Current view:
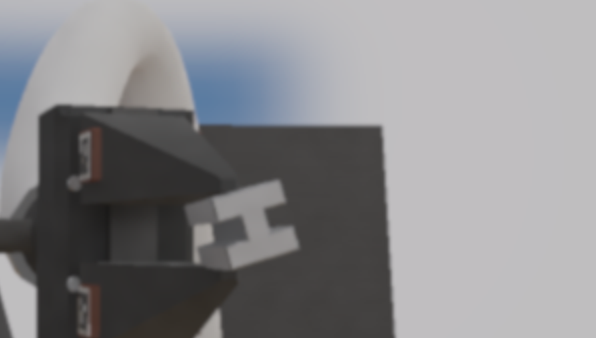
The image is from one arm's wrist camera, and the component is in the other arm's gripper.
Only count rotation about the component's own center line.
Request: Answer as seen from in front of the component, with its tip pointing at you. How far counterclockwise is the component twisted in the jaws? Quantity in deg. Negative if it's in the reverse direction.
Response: 16
